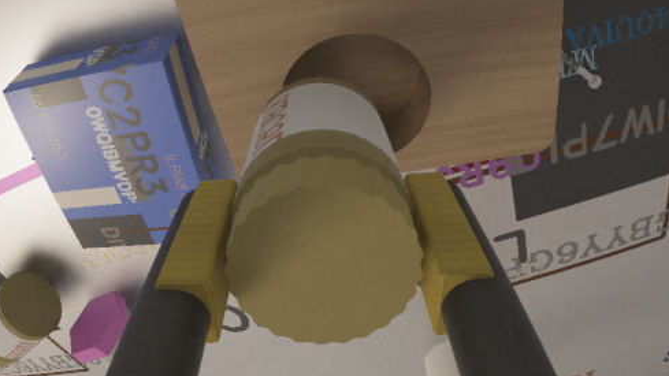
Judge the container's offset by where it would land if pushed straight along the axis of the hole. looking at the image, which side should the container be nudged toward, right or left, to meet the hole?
right
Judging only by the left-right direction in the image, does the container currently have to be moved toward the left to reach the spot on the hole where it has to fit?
No
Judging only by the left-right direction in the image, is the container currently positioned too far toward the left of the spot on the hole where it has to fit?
Yes
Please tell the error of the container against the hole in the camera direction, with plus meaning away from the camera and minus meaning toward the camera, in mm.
+6.8 mm
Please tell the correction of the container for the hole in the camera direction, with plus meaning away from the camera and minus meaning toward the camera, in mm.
-6.8 mm
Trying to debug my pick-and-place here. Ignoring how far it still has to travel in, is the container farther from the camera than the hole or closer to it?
Farther
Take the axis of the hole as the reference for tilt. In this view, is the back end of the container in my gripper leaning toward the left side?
No
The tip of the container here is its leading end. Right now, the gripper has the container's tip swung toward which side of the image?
Left
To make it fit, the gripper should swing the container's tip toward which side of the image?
Right
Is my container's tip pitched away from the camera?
Yes.
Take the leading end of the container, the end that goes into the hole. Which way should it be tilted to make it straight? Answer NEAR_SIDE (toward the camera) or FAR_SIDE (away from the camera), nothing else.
NEAR_SIDE
